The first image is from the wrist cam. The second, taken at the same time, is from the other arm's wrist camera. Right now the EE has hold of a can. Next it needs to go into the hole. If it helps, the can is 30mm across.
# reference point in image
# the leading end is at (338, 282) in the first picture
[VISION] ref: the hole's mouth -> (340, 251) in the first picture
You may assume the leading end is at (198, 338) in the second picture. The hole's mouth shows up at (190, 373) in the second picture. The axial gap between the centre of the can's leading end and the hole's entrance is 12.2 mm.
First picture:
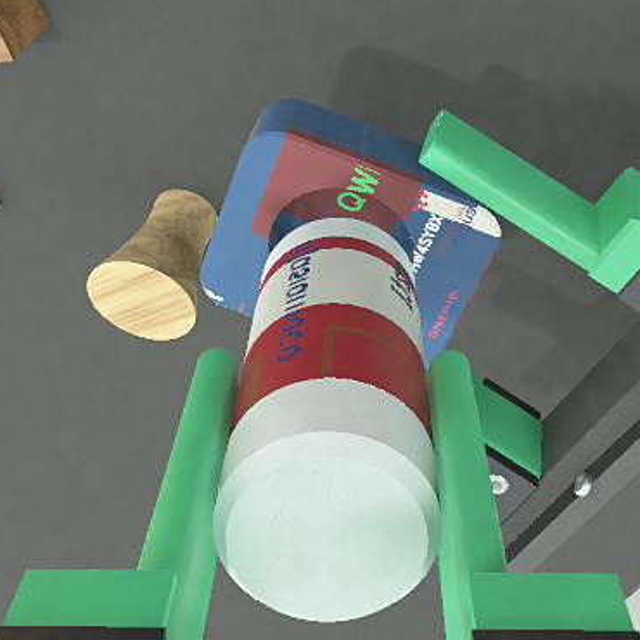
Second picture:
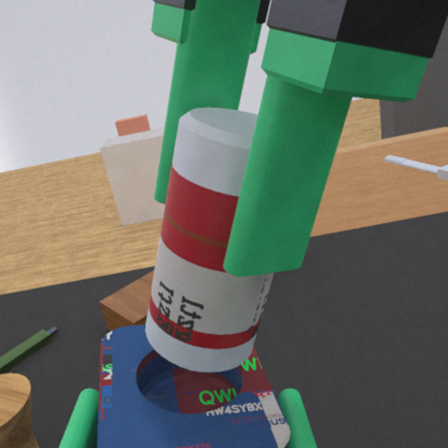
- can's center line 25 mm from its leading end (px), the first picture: (335, 362)
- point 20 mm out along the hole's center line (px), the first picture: (325, 315)
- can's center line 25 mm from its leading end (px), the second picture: (215, 261)
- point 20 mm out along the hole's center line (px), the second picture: (190, 313)
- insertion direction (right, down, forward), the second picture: [-0.02, 0.93, 0.36]
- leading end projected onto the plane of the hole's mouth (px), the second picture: (197, 374)
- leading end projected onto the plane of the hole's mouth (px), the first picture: (347, 245)
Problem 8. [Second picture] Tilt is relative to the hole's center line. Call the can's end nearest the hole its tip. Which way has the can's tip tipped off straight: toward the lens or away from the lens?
Away from the lens, by 2°.
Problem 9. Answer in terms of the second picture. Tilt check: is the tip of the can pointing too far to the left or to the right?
left
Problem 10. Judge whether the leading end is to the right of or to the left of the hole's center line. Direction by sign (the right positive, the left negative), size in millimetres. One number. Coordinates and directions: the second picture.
2.2
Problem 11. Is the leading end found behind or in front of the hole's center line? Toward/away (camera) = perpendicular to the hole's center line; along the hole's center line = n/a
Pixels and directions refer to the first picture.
in front
